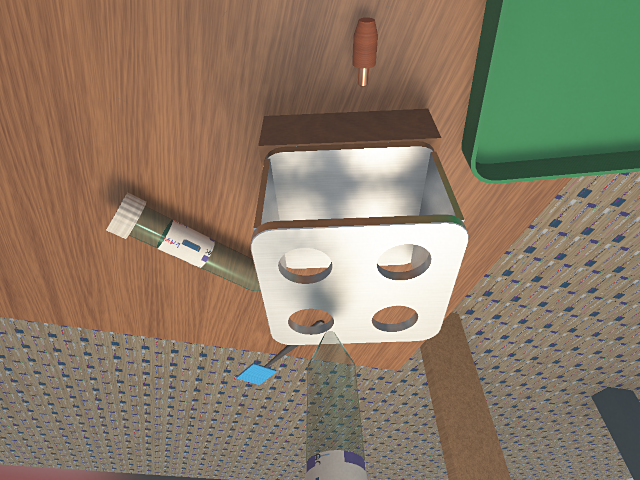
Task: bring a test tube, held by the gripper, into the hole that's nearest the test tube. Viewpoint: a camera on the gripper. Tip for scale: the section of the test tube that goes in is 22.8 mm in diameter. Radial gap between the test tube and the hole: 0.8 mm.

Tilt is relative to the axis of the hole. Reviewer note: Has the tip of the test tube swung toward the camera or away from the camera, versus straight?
The tip has swung 10° away from the camera.

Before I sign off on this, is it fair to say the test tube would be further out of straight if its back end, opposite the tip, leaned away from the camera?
No

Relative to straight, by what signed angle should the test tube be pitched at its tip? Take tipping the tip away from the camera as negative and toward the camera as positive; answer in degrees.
+10°

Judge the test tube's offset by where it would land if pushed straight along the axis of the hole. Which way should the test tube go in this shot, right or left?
It should go left.

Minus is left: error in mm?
9.8 mm
